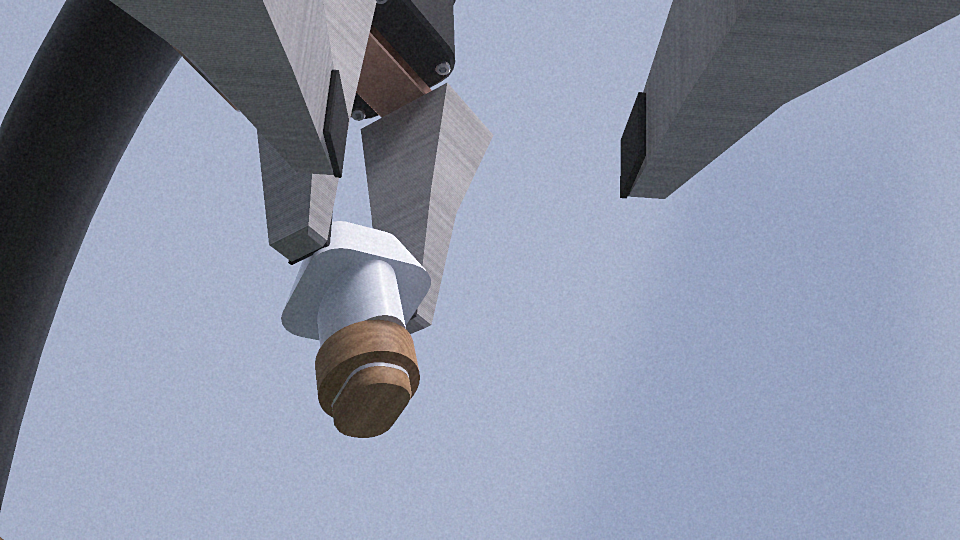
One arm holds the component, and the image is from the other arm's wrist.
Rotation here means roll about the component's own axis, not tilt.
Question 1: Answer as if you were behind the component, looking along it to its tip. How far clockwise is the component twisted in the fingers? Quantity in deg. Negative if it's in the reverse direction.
28
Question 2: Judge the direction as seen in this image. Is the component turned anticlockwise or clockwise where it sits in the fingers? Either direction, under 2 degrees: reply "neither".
Anticlockwise
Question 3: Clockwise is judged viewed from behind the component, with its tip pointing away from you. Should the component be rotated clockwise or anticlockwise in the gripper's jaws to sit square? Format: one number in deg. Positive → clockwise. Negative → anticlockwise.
-28
